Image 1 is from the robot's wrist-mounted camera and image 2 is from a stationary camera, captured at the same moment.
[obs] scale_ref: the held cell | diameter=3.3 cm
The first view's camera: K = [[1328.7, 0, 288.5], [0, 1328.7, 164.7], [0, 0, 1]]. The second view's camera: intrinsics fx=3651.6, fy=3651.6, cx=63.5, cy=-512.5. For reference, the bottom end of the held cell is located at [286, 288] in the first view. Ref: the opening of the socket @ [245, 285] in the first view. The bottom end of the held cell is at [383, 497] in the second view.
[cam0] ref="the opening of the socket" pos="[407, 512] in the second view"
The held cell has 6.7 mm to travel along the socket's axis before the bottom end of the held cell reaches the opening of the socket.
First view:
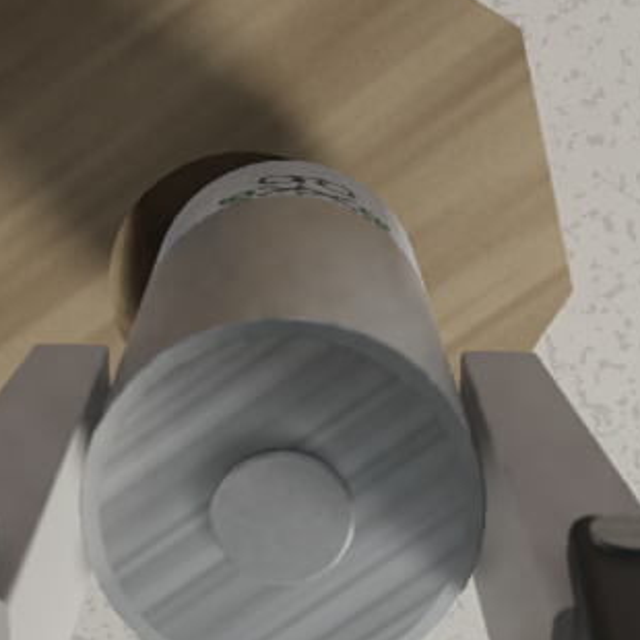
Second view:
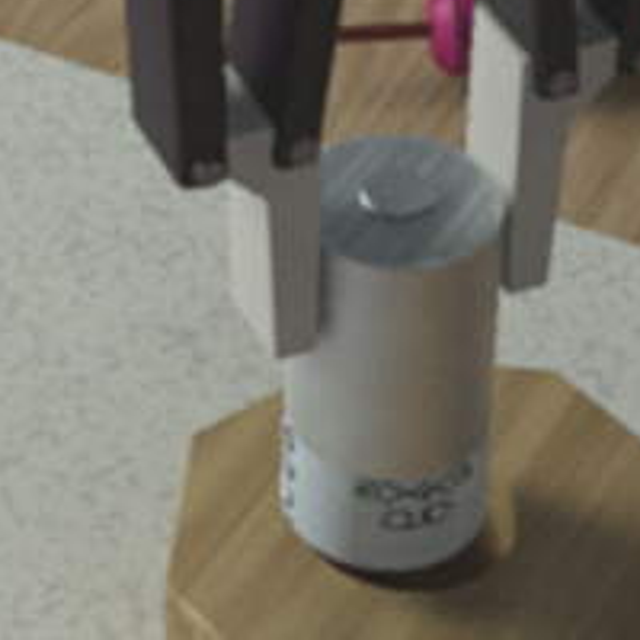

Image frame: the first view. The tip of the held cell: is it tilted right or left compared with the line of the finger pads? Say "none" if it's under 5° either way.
none
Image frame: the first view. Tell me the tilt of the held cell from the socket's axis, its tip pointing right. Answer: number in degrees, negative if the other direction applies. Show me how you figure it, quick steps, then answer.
Tip at [286, 288]
50 mm back along its center line: [283, 455]
If it were straight, that would be at [283, 455]
The difference has a component of 0.0 px right
At about 11.26 px/mm, that's 0.0 / 11.26 = 0.0 mm
Its tail end leans asin(0.0 / 50) = 0° that way
Answer: 0
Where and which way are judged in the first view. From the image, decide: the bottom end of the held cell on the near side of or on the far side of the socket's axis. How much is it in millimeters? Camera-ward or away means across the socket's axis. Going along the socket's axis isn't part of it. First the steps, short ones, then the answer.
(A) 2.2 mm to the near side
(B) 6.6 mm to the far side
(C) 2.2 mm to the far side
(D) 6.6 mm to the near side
The first view: tip at [286, 288], socket at [245, 285]
The second view: tip at [383, 497], socket at [407, 512]
Let g be the gap along the axis, d the offset away from the first view's camera, and s the offset to the right in the first view
s ≈ 5.3 mm
In the first view it looks -0.3 mm out along the axis: 0.3 g + 0.95 d - 0.05 s = -0.3
In the second view it looks 2.0 mm out along the axis: 0.73 g + 0.62 d - 0.3 s = 2.0
Solving: g = 6.8 mm, d = -2.2 mm
Answer: A
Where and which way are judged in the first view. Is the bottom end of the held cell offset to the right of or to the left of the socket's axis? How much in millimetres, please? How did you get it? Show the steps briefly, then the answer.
Tip at [286, 288], socket at [245, 285]
Gap along the axis ≈ 6.7 mm
Pushed straight in, it lands at [286, 272]
Its miss has a component of 40.6 px right
Scale that way ≈ 7.65 px/mm
Offset = 40.6 / 7.65 = 5.3 mm
Answer: 5.3 mm right
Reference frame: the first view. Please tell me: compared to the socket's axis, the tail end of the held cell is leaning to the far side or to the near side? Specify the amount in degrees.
0°
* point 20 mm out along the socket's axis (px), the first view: [238, 336]
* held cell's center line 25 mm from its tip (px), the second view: [389, 378]
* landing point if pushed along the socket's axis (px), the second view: [382, 528]
